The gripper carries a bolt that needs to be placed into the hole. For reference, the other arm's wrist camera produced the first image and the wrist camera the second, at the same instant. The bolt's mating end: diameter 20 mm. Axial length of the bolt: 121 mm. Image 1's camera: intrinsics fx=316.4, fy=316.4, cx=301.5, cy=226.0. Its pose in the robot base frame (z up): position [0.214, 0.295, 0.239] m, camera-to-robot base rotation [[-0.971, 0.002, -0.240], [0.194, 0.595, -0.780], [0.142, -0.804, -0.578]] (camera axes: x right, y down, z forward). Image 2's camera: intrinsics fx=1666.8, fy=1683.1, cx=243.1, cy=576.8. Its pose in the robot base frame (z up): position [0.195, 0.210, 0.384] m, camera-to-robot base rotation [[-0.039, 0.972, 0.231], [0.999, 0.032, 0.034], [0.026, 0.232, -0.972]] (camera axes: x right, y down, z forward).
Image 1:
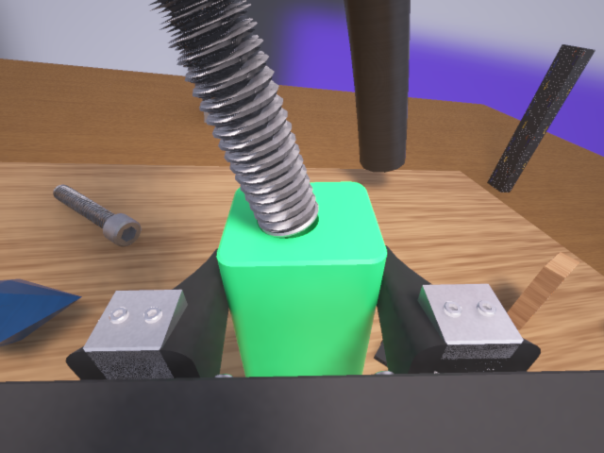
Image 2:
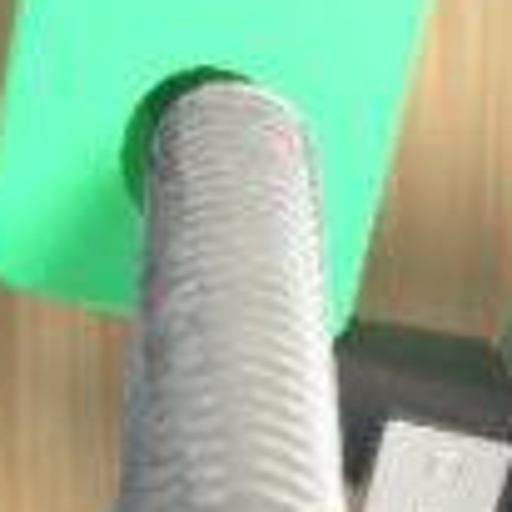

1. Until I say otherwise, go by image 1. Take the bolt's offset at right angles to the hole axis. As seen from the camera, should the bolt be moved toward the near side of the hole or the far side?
far
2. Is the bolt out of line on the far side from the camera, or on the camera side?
On the camera side, 3.0 mm.
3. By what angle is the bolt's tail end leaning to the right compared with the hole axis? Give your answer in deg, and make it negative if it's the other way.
-16
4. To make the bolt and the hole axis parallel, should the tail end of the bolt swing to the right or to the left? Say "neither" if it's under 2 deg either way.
Right
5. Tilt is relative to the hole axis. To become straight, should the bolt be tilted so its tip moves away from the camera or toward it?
It should be tilted so its tip moves toward the camera.
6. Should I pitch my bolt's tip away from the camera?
No.
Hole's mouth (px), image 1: (287, 218)
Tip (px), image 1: (289, 217)
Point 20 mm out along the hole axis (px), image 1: (285, 163)
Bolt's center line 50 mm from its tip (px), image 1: (218, 48)
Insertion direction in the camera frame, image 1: [0.01, 0.79, 0.61]
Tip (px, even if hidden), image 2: (233, 159)
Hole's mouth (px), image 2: (207, 156)
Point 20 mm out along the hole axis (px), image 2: (206, 185)
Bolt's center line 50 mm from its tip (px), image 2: (231, 393)
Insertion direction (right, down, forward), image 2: [-0.02, -0.38, 0.92]
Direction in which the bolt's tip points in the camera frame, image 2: [0.00, -0.63, 0.78]
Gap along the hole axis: 2.7 mm
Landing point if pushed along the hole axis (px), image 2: (233, 155)
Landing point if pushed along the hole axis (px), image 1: (290, 224)
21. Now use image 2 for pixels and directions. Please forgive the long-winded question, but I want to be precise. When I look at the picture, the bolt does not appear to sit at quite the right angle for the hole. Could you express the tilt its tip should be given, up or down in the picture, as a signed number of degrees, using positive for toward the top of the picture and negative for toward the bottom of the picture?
-16°
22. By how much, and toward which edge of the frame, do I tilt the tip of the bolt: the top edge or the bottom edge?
16° toward the bottom edge
